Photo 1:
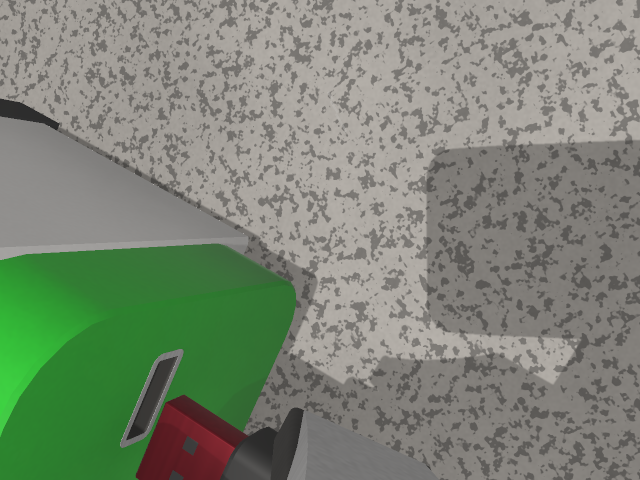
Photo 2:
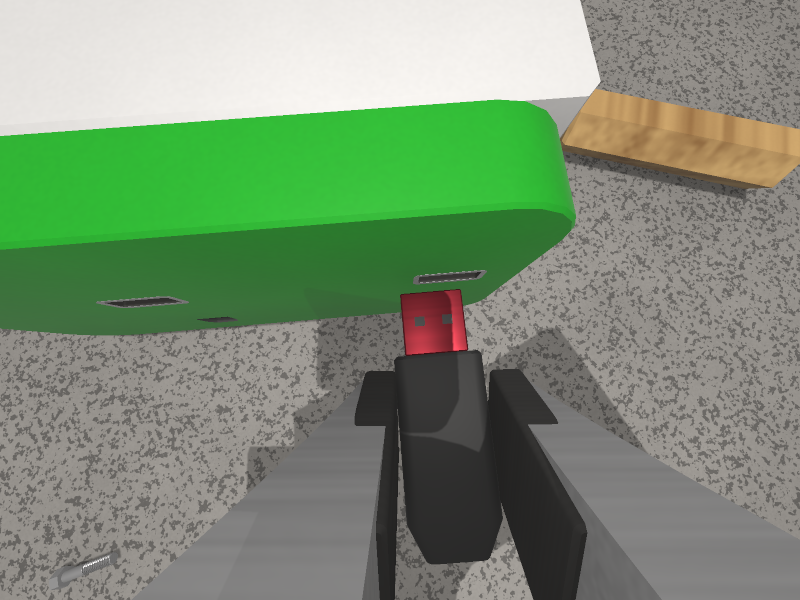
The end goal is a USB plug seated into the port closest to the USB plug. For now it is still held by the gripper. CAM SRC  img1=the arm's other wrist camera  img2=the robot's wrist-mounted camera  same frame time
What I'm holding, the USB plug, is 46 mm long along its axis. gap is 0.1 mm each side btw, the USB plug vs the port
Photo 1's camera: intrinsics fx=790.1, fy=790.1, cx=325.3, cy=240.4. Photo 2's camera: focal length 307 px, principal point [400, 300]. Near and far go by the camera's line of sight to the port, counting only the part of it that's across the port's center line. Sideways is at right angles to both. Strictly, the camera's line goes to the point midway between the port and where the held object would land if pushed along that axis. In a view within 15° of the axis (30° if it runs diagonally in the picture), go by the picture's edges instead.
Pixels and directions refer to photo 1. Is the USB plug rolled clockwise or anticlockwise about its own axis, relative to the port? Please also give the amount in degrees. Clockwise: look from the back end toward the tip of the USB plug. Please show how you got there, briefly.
Across its tip, its midline runs from [143, 471] to [174, 396]
Matched to the port, that would run from [142, 472] to [175, 396]
So it's rolled about 2° anticlockwise
Answer: anticlockwise, 2°

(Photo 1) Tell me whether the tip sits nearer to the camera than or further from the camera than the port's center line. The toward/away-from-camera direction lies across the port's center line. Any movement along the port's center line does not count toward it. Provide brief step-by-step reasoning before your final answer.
Photo 1: tip at [158, 434], port at [152, 397]
Photo 2: tip at [429, 293], port at [448, 277]
Let g be the gap along the axis, d the offset away from photo 1's camera, and s the offset downward in photo 1
s ≈ 3.5 mm
In photo 1 it looks 3.6 mm out along the axis: 0.92 g + 0.4 d - 0.01 s = 3.6
In photo 2 it looks -4.2 mm across the axis (right is positive): -0.64 d - 0.77 s = -4.2
Solving: g = 2.9 mm, d = 2.4 mm
Answer: further

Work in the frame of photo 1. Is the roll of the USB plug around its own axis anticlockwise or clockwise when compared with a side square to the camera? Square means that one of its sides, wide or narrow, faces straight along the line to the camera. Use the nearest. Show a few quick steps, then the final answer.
Across its tip, its midline runs from [143, 471] to [174, 396]
Square to the camera, that would run from [131, 474] to [185, 397]
So it's rolled about 32° anticlockwise
Answer: anticlockwise

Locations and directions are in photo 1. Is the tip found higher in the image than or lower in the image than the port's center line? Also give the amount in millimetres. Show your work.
Tip at [158, 434], port at [152, 397]
Gap along the axis ≈ 2.9 mm
Pushed straight in, it lands at [142, 423]
Its miss has a component of 26.8 px toward the bottom of the picture
Scale that way ≈ 7.74 px/mm
Offset = 26.8 / 7.74 = 3.5 mm
Answer: lower, 3.5 mm

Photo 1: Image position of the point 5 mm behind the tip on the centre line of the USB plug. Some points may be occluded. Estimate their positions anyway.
[188, 454]

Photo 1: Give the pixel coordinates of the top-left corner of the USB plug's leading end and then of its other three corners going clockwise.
[165, 401], [183, 393], [153, 466], [133, 477]

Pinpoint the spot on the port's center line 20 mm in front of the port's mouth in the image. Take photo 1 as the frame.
[273, 478]

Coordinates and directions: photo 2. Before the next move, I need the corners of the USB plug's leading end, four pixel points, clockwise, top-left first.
[399, 293], [461, 288], [457, 293], [400, 298]

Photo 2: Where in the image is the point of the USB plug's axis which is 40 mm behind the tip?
[452, 512]

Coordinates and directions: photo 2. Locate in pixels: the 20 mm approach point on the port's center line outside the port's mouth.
[460, 378]

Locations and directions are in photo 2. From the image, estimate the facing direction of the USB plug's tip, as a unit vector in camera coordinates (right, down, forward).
[-0.08, -0.98, 0.18]

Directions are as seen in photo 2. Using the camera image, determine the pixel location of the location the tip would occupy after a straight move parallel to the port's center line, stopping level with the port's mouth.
[428, 279]

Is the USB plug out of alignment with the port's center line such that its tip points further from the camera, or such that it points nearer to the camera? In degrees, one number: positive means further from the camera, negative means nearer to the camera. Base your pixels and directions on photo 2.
-1
